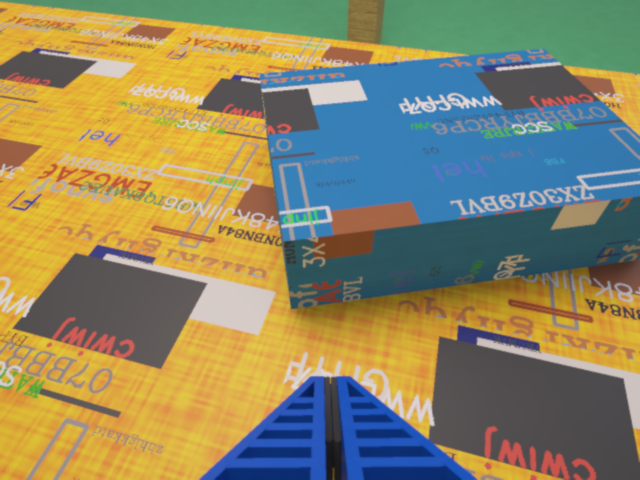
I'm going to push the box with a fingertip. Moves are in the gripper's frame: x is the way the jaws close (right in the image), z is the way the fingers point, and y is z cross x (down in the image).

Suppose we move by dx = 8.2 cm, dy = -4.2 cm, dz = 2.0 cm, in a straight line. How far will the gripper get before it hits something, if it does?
All the way
